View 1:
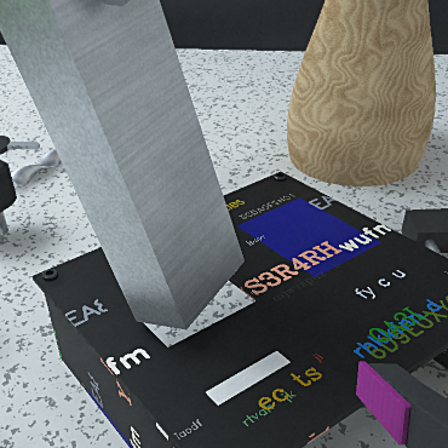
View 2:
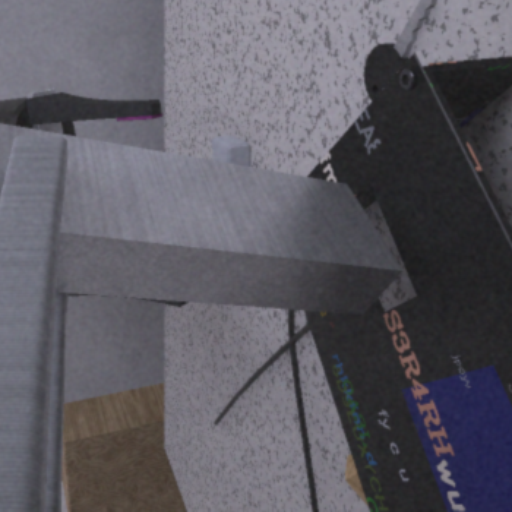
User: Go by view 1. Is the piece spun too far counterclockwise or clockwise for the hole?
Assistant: Counterclockwise
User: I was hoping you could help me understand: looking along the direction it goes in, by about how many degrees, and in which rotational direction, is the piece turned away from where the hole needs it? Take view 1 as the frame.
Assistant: 21° counterclockwise
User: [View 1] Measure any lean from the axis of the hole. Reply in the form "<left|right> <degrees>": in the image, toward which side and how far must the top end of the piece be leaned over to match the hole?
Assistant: right 16
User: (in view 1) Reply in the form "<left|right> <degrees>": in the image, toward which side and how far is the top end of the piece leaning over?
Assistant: left 16
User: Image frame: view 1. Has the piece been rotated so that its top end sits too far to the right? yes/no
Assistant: no
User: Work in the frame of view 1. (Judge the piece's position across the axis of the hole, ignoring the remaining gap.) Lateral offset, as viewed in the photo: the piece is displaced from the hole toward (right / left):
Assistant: Left
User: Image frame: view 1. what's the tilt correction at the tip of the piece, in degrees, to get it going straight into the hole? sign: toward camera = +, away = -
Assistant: -7°
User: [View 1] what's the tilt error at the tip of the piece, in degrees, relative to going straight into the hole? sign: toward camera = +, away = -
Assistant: +7°
